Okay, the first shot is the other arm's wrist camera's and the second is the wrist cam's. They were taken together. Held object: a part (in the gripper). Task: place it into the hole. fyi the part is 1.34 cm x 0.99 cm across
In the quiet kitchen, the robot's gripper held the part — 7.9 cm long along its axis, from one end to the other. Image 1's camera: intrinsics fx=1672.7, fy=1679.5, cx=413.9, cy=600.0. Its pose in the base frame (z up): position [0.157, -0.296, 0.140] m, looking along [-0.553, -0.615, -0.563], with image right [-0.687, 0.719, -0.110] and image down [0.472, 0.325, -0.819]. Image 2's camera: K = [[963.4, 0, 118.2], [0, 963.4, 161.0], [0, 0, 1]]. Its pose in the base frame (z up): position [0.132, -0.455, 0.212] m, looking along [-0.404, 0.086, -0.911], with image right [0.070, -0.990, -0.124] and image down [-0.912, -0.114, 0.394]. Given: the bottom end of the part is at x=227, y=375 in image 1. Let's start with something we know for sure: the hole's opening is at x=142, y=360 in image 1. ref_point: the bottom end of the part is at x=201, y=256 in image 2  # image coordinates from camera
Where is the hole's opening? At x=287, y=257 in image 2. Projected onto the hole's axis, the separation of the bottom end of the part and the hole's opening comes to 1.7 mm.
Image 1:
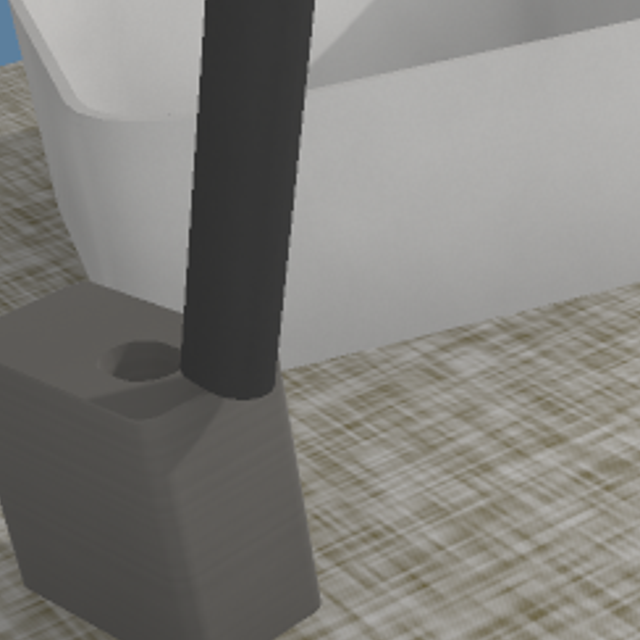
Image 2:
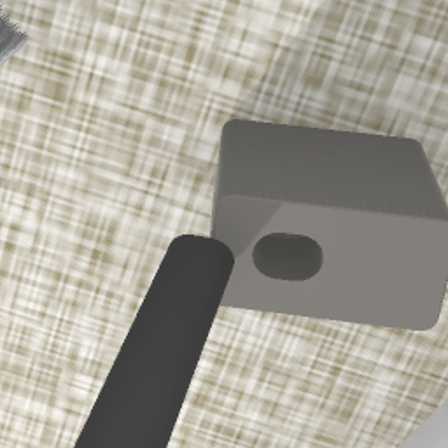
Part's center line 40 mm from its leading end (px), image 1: x=253, y=71
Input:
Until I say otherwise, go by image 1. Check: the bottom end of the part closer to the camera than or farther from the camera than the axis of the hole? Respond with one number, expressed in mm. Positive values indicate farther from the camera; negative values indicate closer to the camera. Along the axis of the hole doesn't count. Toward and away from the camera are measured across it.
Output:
-13.3
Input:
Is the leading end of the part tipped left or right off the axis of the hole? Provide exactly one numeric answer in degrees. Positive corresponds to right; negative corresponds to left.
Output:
-14
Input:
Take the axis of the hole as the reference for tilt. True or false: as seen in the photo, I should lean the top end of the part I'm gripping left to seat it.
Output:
True
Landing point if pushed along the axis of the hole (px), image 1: x=229, y=387
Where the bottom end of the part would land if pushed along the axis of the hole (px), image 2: x=201, y=252
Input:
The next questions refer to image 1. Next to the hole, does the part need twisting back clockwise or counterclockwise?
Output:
clockwise
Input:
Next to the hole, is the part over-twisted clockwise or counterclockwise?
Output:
counterclockwise
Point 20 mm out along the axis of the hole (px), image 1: x=111, y=222
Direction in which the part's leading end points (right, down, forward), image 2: [0.32, -0.51, 0.80]
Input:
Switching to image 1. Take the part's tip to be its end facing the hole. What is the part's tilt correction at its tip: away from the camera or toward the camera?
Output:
The tip needs 4° toward the camera.
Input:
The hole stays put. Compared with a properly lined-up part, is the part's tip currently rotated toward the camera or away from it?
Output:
The tip is rotated 4° away from the camera.
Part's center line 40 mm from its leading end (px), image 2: x=141, y=399
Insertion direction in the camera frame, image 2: [0.12, -0.39, 0.91]
